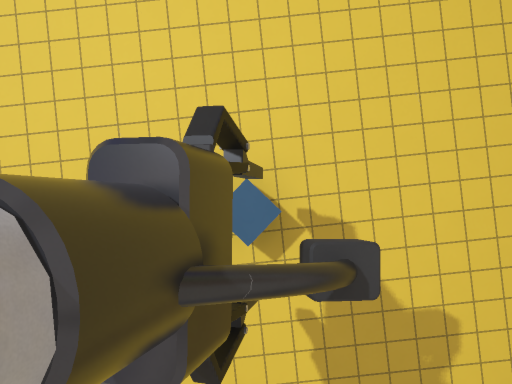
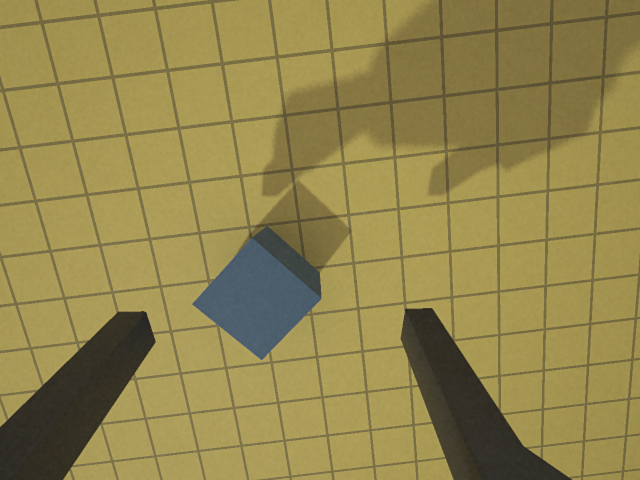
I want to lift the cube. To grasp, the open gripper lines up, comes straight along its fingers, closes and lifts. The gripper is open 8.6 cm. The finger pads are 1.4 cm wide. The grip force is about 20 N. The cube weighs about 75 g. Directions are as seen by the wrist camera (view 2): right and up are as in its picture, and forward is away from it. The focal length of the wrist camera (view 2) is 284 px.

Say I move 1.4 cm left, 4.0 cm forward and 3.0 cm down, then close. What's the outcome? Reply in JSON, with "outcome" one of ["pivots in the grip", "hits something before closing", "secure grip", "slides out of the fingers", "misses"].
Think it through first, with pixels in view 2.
Open fingertips: (171, 363) and (350, 361)
Their height above the table: 4.7 cm
Way in: clear.
Between the pads: nothing. They close 0.3 cm short of it.
Answer: {"outcome": "misses"}

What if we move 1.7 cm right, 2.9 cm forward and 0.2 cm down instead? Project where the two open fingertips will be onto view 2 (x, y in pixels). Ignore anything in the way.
(229, 311) and (422, 309)

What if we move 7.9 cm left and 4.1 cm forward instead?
(38, 301) and (216, 299)

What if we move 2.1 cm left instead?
(90, 327) and (343, 324)
